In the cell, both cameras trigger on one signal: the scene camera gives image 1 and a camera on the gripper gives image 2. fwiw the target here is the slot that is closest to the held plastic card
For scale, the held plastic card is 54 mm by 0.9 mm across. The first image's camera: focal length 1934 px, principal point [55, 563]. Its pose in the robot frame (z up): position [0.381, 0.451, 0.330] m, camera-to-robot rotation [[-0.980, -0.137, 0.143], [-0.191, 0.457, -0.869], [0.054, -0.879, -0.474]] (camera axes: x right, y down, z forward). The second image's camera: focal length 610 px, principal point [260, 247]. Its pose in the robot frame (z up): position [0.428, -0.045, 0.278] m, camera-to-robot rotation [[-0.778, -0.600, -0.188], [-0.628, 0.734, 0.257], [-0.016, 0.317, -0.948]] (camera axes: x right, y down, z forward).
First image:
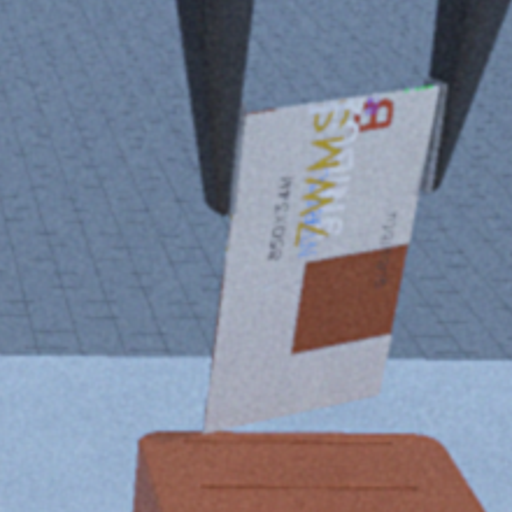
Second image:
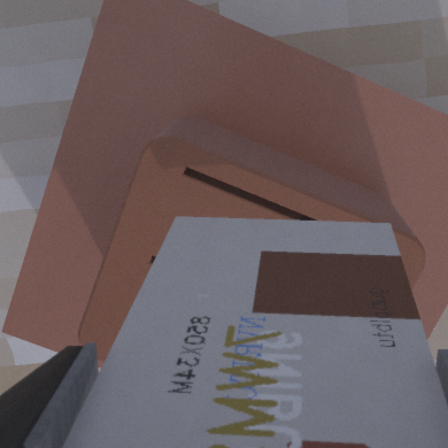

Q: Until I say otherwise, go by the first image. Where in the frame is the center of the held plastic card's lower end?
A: [292, 413]
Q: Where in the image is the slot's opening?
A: [288, 441]
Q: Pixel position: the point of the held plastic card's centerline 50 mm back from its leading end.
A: [321, 239]
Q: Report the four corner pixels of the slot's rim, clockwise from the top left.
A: [184, 438], [389, 440], [391, 444], [185, 442]
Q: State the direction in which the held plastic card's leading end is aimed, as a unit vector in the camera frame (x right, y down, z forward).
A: [-0.07, 0.81, 0.59]
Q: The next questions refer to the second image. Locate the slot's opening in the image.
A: [282, 210]
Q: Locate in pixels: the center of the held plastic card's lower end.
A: [282, 221]
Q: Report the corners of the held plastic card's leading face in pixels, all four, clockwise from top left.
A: [181, 216], [384, 222], [384, 226], [181, 219]
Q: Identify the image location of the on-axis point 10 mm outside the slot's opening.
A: [282, 220]
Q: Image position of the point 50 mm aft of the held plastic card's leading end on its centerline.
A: [272, 331]
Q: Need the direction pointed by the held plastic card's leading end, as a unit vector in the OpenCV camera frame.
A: [0.07, -0.43, 0.90]
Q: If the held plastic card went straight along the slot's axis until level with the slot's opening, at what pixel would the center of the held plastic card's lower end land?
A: [281, 212]
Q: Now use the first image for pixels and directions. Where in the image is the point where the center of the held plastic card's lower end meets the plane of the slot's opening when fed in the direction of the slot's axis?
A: [289, 442]
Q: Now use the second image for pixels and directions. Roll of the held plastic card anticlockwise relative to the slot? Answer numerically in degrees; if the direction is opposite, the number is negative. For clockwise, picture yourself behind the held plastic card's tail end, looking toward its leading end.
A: 22
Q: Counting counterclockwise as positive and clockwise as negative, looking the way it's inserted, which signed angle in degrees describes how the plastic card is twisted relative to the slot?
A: 22°
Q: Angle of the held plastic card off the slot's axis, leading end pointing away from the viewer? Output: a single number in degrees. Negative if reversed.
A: -7
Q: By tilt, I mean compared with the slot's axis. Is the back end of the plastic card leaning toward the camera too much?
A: No
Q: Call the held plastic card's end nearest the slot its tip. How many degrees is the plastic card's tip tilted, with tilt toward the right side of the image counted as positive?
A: 3°
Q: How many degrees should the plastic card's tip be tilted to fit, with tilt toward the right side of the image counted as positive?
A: -3°
